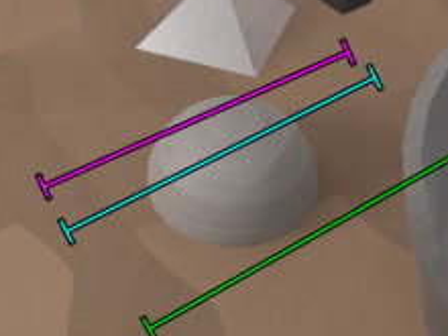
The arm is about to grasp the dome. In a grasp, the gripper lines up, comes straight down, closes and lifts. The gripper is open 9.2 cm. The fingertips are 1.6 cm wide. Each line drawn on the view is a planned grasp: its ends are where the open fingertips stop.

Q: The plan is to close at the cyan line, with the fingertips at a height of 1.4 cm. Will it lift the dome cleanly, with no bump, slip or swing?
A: No
